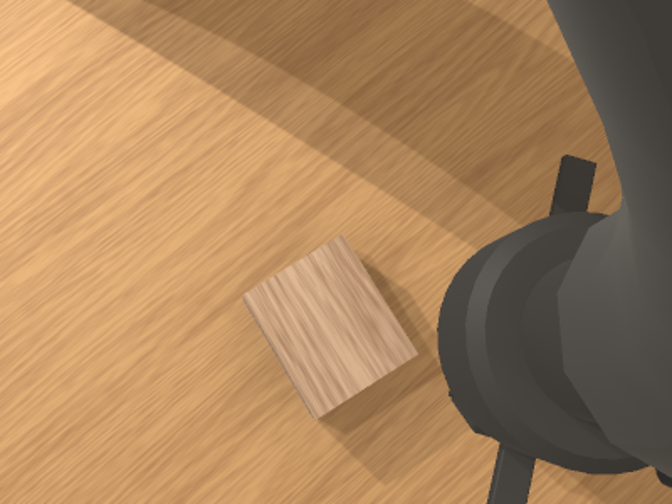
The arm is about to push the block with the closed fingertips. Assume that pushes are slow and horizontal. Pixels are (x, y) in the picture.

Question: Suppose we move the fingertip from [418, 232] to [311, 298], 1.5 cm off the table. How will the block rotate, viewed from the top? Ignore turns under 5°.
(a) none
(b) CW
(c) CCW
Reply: c
